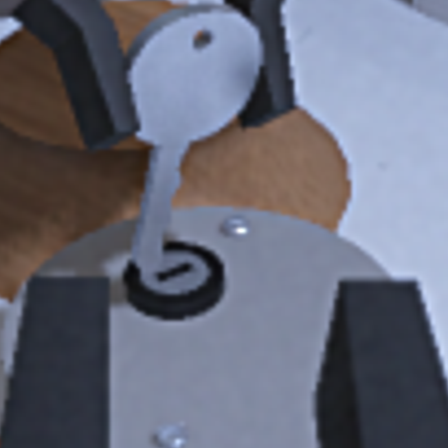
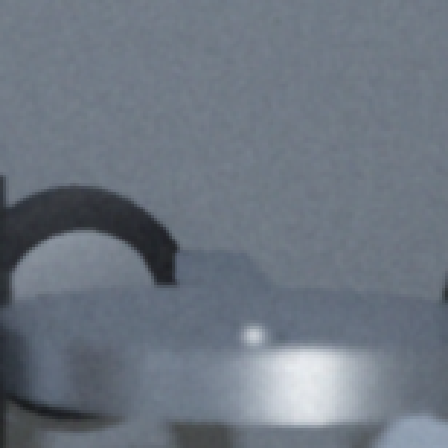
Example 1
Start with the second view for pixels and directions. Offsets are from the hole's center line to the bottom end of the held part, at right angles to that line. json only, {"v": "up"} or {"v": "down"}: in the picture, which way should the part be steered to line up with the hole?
{"v": "down"}

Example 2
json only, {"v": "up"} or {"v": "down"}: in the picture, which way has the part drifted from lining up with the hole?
{"v": "up"}

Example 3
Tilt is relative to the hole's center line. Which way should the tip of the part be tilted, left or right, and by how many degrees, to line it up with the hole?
Left, 11 degrees

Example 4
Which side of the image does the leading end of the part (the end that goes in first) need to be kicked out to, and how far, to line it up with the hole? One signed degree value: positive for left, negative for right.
11°

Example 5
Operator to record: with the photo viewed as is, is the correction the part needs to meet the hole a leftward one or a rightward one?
Leftward

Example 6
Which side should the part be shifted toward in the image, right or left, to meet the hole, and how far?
Left, 8 mm

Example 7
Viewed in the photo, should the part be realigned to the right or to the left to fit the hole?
Left

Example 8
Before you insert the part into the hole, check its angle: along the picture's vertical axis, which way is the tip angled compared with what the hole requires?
Down

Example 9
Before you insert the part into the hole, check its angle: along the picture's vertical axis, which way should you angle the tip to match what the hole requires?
Up
